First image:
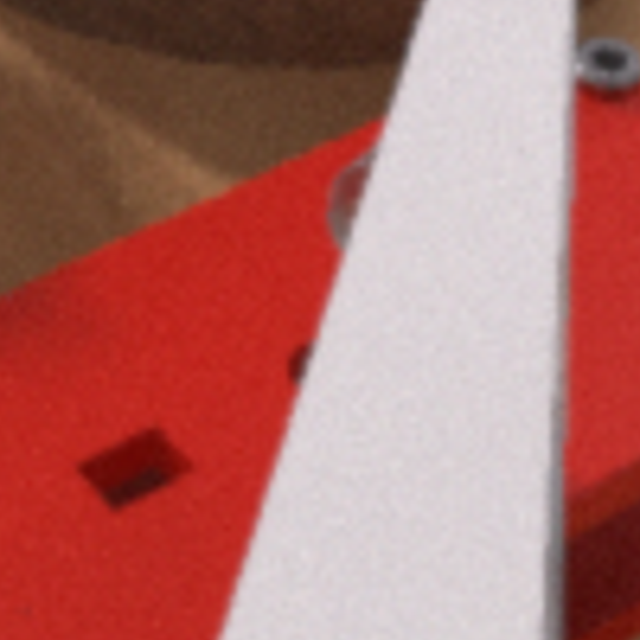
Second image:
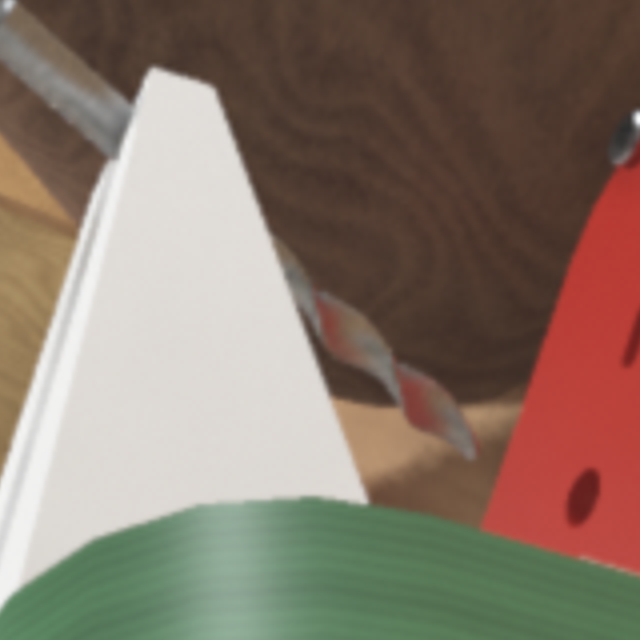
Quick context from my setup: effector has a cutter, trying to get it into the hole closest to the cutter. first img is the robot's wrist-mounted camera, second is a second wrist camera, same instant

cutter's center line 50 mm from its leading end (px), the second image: (60, 77)
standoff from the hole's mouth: 11.0 mm
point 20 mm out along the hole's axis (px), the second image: (377, 414)

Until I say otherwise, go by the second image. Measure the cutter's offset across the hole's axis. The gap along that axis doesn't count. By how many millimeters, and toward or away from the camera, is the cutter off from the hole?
0.9 mm away from the camera.

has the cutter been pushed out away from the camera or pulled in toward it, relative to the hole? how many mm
pushed out away from the camera, 0.9 mm

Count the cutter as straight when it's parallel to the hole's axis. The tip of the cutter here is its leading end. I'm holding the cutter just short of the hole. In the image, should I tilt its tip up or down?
Up

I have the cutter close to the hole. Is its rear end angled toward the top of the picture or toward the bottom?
Top
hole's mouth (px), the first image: (330, 368)
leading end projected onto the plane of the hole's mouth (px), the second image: (580, 490)

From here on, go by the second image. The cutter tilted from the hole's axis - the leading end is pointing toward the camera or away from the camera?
away

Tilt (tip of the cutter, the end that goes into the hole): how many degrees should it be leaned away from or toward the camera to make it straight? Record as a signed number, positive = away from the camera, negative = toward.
-12°
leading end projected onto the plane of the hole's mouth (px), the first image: (329, 357)
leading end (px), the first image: (342, 229)
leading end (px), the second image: (469, 445)
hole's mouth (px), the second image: (582, 497)
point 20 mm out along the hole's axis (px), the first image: (354, 130)

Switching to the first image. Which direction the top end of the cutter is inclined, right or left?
It is inclined to the right.

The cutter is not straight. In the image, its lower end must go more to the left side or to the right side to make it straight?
right
